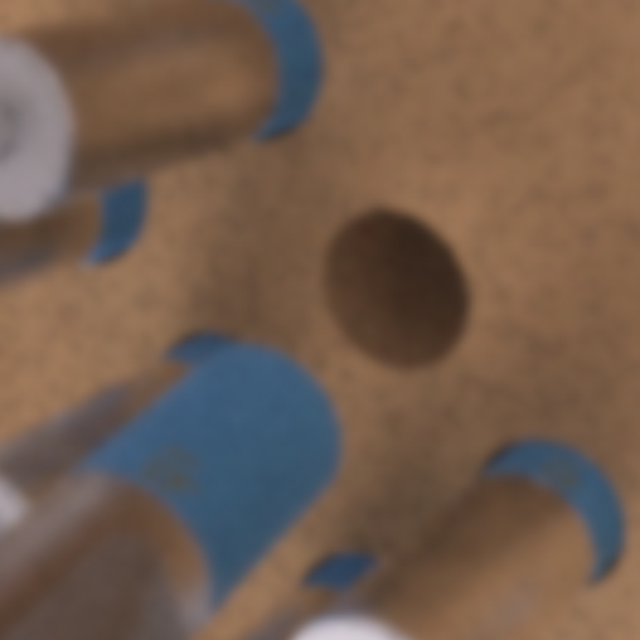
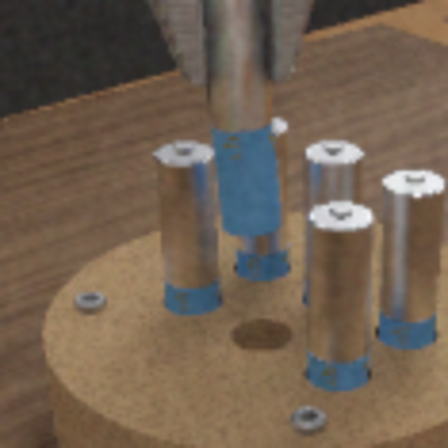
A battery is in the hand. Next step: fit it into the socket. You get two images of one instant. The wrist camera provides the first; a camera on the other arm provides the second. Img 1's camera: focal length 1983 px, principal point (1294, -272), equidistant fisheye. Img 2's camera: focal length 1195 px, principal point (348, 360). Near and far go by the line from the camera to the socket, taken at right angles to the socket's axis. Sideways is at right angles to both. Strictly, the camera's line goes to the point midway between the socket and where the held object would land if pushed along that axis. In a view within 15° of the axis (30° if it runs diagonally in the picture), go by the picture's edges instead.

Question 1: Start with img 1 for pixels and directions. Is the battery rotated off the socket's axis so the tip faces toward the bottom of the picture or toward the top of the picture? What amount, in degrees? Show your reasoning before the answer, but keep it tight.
Tip at (267, 422)
10 mm back along its center line: (195, 491)
If it were straight, that would be at (185, 474)
The difference has a component of 20.2 px toward the bottom of the picture
At about 18.19 px/mm, that's 20.2 / 18.19 = 1.1 mm
Its back end leans asin(1.1 / 10) = 6° that way, so its tip points toward the top of the picture
Final answer: 6° up

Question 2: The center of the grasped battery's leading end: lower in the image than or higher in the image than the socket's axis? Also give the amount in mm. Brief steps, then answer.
Tip at (267, 422), socket at (394, 290)
Gap along the axis ≈ 20.6 mm
Pushed straight in, it lands at (406, 334)
Its miss has a component of 43.4 px toward the bottom of the picture
Scale that way ≈ 14.59 px/mm
Offset = 43.4 / 14.59 = 3.0 mm
Final answer: 3.0 mm lower
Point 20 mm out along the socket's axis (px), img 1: (257, 369)
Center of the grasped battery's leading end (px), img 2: (252, 227)
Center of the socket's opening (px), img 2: (262, 335)
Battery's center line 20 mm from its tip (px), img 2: (241, 116)
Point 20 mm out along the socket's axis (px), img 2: (259, 237)
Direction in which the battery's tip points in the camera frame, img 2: [0.06, 0.88, 0.47]
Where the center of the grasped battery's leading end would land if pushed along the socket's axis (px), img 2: (255, 327)

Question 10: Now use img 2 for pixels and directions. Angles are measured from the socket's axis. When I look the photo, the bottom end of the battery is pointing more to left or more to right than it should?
right

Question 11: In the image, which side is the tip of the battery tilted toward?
Right
